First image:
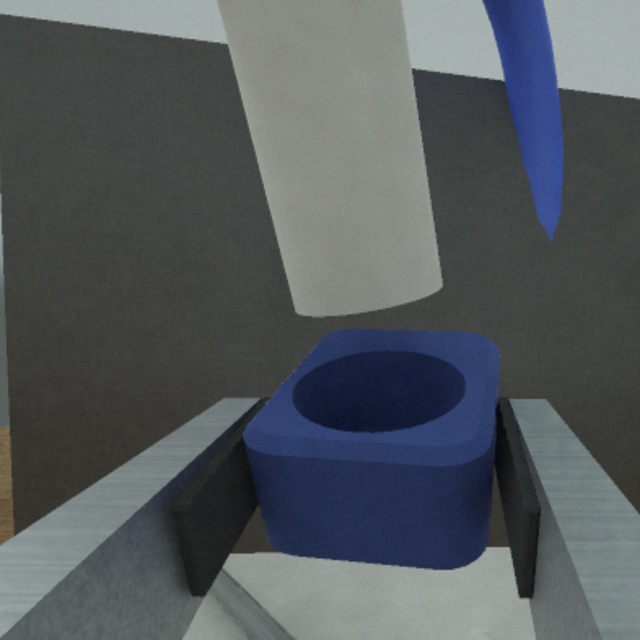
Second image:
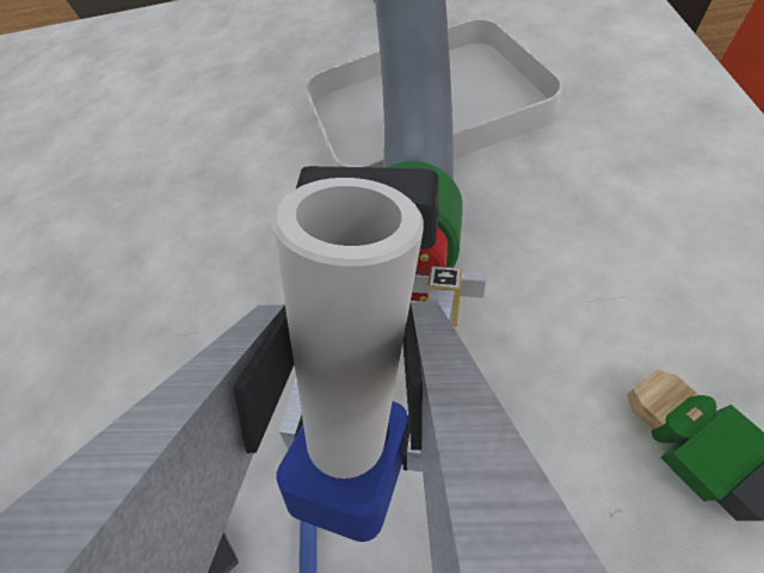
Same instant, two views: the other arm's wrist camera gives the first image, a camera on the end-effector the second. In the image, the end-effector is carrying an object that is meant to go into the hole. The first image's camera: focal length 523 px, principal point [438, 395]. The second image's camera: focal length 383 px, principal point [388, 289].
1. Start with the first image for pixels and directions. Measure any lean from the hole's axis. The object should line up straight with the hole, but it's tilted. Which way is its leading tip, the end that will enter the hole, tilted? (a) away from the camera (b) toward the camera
b
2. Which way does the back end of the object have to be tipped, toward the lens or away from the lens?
Toward the lens
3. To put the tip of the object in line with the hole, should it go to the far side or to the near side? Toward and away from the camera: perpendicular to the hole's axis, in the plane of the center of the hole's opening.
near side
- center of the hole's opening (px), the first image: [380, 385]
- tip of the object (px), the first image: [369, 296]
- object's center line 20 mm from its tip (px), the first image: [346, 178]
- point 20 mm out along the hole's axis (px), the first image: [370, 273]
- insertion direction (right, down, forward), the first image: [0.02, 0.87, 0.49]
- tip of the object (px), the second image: [346, 437]
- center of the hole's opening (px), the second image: [351, 430]
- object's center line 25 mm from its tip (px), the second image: [346, 401]
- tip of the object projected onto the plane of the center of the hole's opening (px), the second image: [348, 457]
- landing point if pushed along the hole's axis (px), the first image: [375, 359]
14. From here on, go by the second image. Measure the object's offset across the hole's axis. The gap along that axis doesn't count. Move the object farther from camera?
Yes
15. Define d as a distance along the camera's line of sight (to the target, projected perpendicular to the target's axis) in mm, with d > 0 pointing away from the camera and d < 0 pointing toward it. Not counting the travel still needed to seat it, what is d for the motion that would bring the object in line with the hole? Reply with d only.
11.1
